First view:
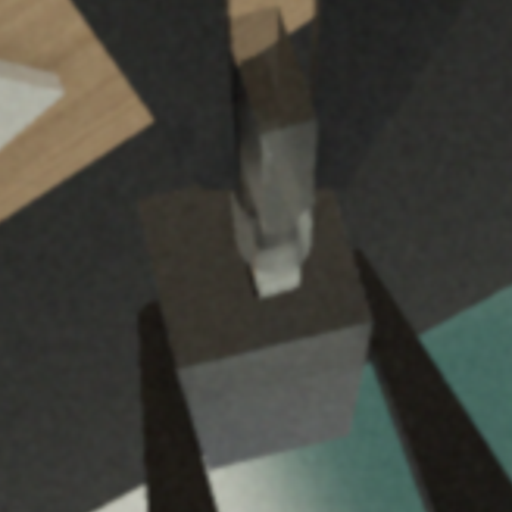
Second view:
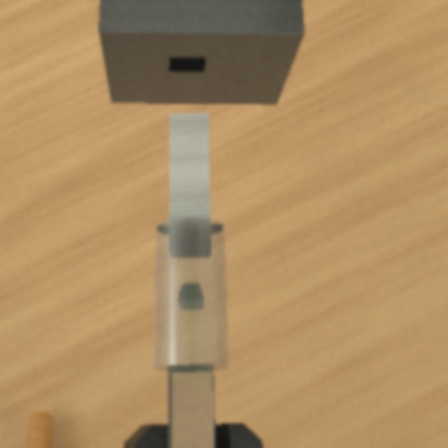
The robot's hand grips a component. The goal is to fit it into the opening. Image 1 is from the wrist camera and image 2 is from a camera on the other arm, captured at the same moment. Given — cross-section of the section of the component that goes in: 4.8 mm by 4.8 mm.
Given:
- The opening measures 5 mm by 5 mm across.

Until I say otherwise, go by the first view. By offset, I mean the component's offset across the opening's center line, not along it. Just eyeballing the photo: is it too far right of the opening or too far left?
It's too far right.
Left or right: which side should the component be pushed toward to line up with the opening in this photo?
left
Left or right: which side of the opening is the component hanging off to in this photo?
right
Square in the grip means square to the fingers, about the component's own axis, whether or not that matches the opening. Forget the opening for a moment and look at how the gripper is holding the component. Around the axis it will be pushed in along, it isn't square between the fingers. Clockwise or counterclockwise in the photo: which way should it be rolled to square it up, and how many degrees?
clockwise, 16 degrees
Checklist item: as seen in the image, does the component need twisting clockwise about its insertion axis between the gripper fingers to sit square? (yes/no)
Yes
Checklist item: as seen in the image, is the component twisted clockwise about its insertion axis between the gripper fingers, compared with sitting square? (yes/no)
No
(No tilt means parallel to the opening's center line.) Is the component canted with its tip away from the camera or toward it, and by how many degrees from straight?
Tip away from the camera, 2°
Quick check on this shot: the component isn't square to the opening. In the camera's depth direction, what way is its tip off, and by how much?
Away from the camera, 2°
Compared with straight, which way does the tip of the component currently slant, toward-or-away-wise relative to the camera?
Away from the camera
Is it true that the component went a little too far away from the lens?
No
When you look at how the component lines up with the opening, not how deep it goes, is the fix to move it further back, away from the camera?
Yes
